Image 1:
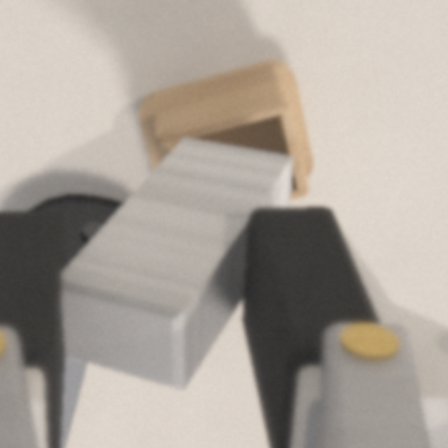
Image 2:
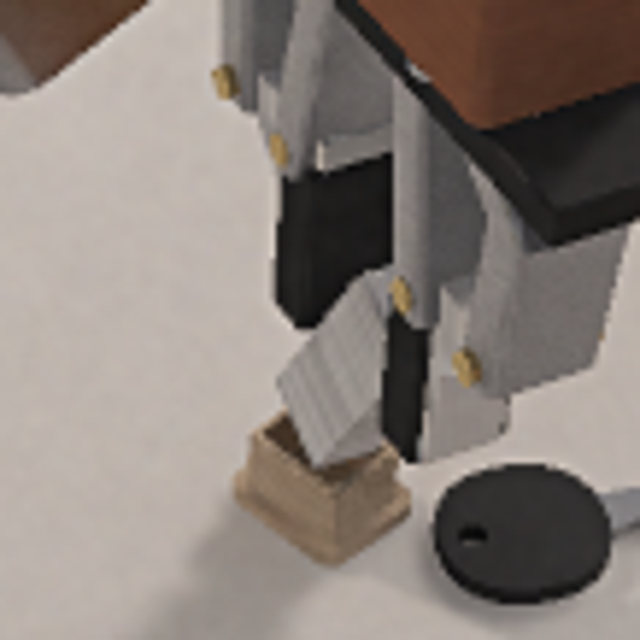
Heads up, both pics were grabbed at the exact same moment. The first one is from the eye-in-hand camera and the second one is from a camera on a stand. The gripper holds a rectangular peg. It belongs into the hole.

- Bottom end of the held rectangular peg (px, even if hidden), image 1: (238, 180)
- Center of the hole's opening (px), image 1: (233, 167)
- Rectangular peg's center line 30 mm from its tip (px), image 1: (132, 318)
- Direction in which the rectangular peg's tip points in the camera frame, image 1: [0.48, -0.52, 0.71]
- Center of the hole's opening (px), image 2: (323, 441)
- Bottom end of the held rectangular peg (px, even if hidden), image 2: (323, 417)
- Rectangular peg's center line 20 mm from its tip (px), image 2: (376, 354)
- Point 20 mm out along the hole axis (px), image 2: (327, 332)
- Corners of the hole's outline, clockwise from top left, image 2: (259, 433), (314, 396), (387, 449), (332, 486)
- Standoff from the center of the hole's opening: 4.3 mm
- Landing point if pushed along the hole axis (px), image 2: (322, 440)
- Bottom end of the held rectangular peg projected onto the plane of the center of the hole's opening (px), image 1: (234, 167)

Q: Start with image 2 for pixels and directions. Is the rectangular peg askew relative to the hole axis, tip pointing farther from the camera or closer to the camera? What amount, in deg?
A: Farther, 19°

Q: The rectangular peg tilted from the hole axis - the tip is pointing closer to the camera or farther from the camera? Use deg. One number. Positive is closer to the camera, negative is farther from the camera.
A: -19

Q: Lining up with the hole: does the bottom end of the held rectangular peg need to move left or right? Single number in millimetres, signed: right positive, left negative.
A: 0.1

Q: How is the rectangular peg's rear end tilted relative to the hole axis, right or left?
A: Right

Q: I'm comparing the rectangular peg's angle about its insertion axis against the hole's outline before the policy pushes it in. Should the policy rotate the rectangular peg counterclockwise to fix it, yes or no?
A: Yes.
